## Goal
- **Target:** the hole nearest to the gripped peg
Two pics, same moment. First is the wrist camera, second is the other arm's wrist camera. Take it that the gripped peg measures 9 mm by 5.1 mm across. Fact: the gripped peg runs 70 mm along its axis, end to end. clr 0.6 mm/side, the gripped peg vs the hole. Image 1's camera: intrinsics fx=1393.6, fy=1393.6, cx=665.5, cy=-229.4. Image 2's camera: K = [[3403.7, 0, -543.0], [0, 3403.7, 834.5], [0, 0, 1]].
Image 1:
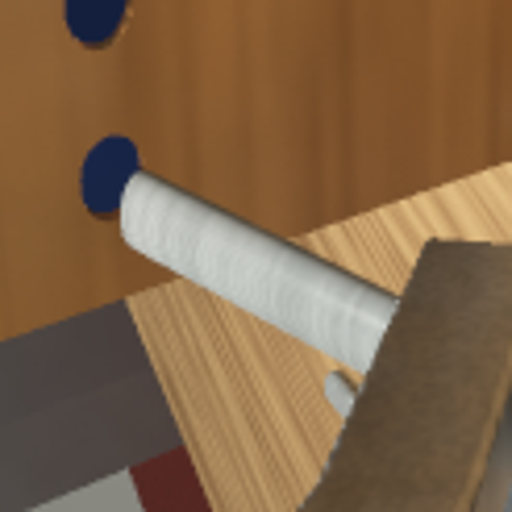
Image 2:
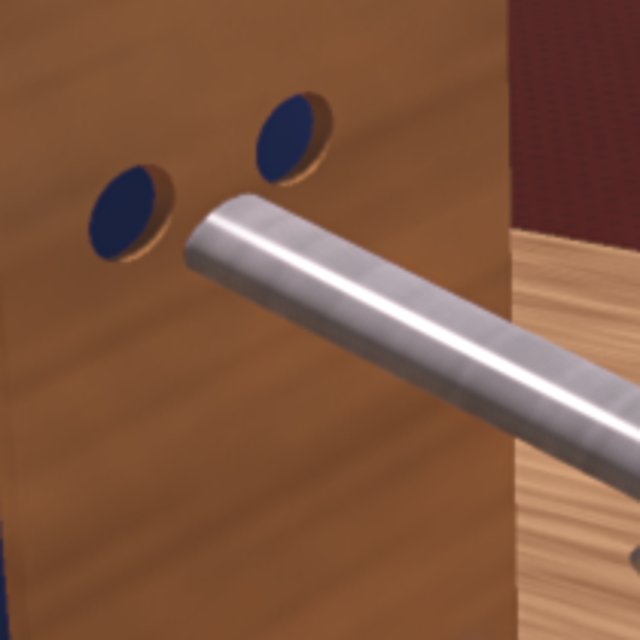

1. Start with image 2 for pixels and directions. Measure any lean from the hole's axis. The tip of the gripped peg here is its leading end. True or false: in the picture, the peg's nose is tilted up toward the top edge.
True
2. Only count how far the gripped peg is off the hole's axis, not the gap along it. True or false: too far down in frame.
True
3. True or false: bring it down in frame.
False
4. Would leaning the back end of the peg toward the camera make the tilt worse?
No
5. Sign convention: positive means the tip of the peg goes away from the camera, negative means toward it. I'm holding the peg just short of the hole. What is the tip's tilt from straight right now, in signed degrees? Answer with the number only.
-9
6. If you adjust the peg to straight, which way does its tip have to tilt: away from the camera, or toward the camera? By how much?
Away from the camera, 9 degrees
